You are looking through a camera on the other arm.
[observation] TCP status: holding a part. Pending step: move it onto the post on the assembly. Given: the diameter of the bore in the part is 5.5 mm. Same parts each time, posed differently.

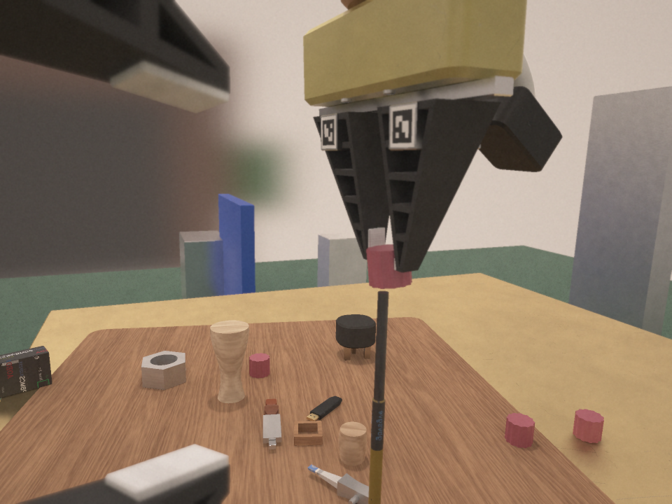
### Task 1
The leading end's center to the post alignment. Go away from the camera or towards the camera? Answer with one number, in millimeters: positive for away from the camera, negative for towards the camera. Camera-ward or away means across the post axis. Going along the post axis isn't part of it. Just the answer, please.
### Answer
-2.4

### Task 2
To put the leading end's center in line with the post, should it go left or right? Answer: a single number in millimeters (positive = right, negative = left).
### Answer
-3.2

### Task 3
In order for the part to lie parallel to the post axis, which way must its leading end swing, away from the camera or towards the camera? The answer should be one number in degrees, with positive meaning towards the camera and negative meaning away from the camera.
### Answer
-2

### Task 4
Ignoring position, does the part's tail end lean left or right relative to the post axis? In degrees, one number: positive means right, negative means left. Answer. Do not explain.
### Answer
-6
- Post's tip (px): [383, 292]
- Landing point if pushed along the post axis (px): [390, 291]
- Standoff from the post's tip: 3.6 mm

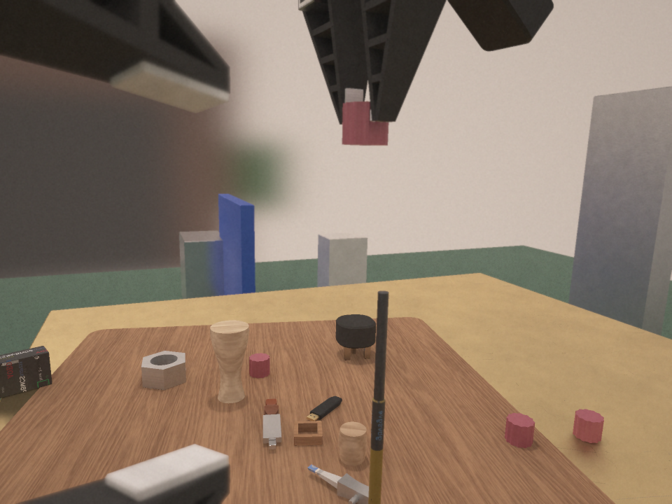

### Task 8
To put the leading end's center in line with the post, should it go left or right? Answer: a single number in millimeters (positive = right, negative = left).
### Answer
11.0

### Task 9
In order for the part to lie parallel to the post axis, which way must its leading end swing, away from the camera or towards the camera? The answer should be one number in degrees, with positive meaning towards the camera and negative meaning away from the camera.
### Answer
0

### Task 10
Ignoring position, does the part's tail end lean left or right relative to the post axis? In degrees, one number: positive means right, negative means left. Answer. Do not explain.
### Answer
0
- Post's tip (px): [383, 292]
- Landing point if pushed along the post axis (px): [360, 291]
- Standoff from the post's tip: 67.6 mm

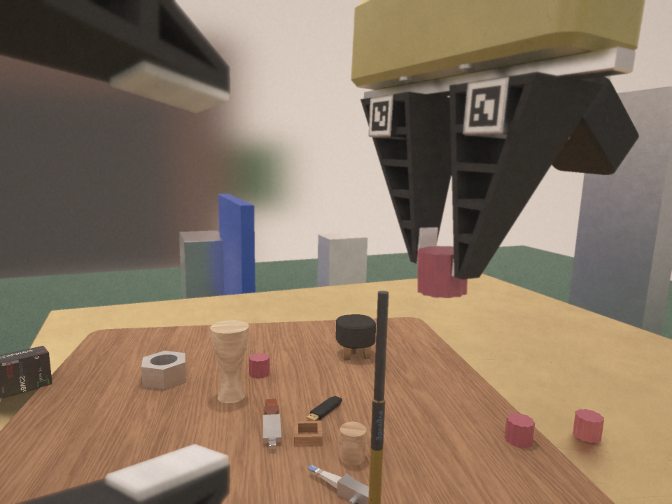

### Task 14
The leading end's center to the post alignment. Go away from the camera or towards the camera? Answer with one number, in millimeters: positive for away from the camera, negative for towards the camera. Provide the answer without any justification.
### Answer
20.9

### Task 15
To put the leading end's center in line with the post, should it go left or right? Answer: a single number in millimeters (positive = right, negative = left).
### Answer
-25.6

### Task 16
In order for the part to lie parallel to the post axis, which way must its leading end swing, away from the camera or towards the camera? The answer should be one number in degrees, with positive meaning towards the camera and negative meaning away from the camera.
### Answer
0

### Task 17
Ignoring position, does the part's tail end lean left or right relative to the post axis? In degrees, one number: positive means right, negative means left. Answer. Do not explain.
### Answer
-2
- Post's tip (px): [383, 292]
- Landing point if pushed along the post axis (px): [440, 309]
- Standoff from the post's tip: 8.0 mm

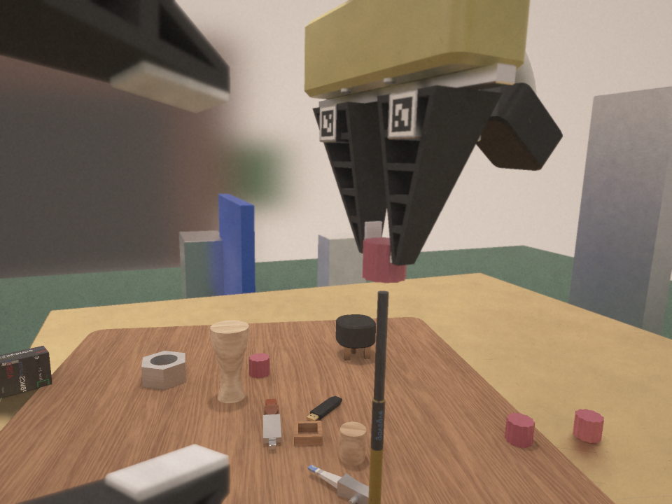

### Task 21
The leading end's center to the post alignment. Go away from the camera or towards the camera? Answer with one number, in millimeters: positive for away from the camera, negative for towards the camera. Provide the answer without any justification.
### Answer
0.0

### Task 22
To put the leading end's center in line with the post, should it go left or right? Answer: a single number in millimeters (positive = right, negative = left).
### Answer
0.0

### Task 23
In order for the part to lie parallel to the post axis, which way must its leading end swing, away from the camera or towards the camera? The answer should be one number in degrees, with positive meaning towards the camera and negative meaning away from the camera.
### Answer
0

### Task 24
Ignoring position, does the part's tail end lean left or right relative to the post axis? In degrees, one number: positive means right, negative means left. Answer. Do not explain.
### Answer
0
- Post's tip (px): [383, 292]
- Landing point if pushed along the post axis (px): [383, 292]
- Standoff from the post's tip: 7.1 mm

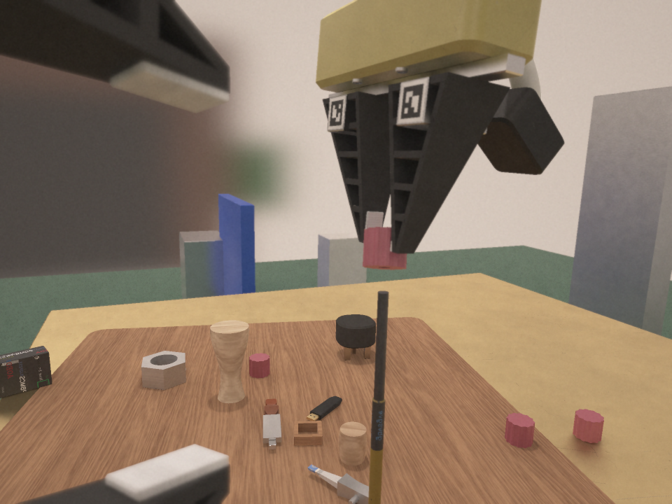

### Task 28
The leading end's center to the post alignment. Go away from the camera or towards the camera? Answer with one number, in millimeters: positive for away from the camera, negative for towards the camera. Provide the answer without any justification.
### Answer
0.0

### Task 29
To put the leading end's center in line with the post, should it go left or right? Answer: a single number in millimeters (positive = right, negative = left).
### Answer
0.0

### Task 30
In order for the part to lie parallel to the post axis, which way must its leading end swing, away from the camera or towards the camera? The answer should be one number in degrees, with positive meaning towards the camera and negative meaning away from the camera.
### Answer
-18

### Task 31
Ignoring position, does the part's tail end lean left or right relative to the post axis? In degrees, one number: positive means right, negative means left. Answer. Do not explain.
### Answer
0
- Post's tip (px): [383, 292]
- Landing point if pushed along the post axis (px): [383, 292]
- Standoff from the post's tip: 11.9 mm

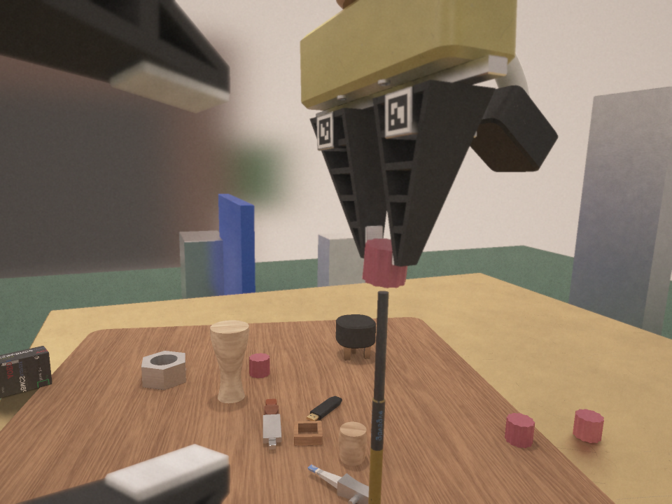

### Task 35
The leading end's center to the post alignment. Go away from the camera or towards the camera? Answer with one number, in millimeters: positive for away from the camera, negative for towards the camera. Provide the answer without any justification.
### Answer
0.0

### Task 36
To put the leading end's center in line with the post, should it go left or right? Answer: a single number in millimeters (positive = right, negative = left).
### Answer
0.0

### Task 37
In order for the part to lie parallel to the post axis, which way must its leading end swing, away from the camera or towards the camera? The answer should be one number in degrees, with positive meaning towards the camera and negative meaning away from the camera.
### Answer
6

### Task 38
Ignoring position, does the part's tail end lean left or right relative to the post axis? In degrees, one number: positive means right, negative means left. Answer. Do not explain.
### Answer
4
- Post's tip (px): [383, 292]
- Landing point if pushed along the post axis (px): [383, 292]
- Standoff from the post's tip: 5.9 mm

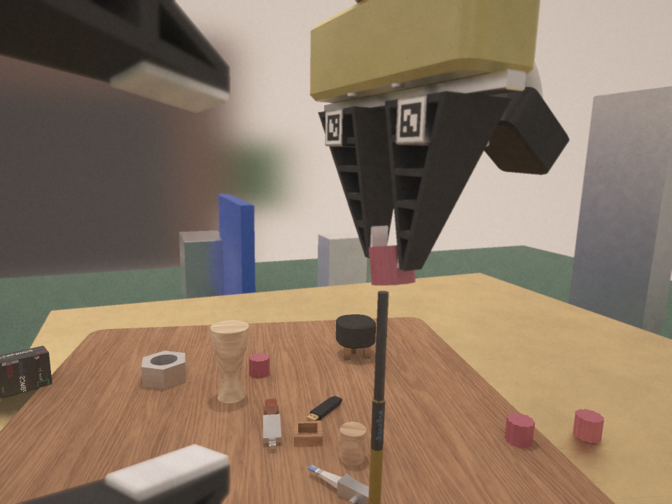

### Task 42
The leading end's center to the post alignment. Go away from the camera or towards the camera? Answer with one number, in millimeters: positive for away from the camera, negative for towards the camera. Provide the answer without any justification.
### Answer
2.9

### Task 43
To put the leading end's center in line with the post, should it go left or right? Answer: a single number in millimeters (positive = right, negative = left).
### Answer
-4.5

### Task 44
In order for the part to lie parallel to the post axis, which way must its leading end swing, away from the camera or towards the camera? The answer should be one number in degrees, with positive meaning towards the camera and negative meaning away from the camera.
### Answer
-10

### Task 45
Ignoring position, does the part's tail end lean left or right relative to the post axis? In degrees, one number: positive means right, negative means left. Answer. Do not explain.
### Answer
-7
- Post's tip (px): [383, 292]
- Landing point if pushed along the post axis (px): [392, 294]
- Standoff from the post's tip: 5.4 mm

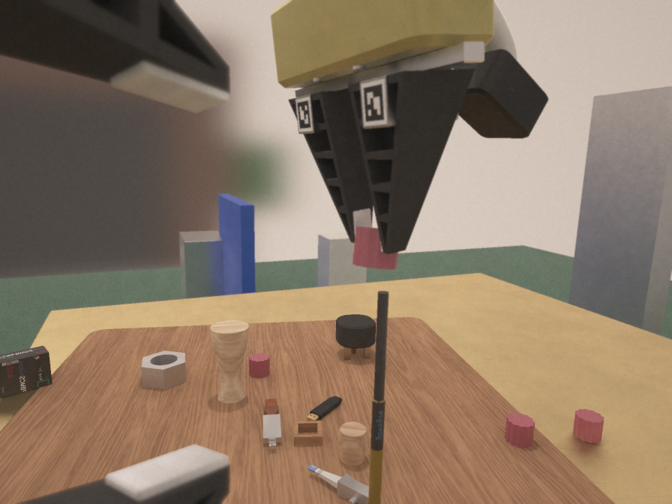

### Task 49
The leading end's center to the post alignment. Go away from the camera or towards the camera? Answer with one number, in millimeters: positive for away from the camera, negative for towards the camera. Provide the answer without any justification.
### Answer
3.0

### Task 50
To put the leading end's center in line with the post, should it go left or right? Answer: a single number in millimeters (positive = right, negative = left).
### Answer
4.7

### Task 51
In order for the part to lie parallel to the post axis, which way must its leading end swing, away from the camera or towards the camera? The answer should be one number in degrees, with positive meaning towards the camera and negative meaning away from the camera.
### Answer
-7

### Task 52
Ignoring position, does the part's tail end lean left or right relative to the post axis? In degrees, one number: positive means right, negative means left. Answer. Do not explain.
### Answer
4
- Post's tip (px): [383, 292]
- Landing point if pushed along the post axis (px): [373, 293]
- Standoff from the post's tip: 13.0 mm
